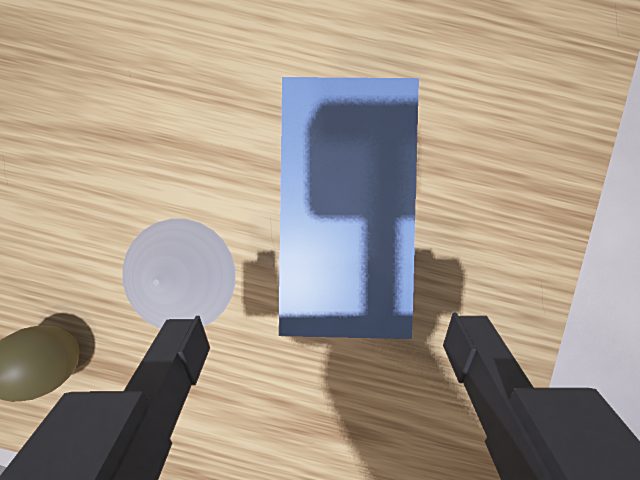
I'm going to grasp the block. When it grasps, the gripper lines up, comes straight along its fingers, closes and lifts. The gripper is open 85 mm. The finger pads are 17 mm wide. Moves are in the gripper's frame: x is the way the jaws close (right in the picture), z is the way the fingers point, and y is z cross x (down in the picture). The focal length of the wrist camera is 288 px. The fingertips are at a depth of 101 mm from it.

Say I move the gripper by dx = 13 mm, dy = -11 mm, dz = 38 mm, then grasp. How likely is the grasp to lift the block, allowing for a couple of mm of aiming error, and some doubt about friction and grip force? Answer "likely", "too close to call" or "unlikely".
too close to call

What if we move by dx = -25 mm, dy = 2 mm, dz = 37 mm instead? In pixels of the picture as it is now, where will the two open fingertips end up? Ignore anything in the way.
(181, 271) and (362, 269)

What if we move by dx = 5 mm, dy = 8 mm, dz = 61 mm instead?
(255, 253) and (410, 250)

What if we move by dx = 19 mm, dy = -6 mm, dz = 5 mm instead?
(260, 308) and (499, 305)

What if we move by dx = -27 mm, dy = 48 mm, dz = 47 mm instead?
(205, 324) and (351, 322)

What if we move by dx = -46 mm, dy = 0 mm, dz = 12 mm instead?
(99, 308) and (315, 305)

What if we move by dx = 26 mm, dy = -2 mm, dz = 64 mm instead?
(293, 233) and (452, 231)
